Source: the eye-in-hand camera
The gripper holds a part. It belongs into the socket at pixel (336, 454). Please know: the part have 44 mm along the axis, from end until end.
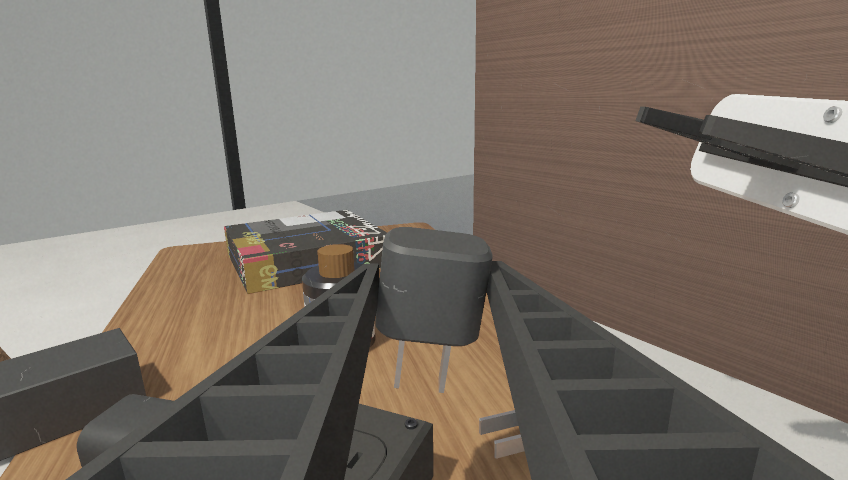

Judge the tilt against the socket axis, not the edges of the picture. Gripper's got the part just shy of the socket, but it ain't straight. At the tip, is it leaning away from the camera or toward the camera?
Away
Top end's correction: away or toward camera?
away
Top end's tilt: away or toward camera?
toward
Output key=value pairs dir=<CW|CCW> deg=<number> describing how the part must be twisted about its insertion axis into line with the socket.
dir=CW deg=23
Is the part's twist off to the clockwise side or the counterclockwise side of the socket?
counterclockwise
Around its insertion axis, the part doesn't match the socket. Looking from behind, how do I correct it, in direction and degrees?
Clockwise by 23°
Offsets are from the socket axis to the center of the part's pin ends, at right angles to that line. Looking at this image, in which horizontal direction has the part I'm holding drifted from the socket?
To the right.
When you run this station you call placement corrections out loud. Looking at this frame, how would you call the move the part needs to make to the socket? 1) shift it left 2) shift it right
1
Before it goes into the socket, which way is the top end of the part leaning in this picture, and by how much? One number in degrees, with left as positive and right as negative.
-8°
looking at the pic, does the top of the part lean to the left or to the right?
right
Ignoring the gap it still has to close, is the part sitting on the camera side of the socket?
Yes
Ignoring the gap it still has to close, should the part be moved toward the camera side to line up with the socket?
No
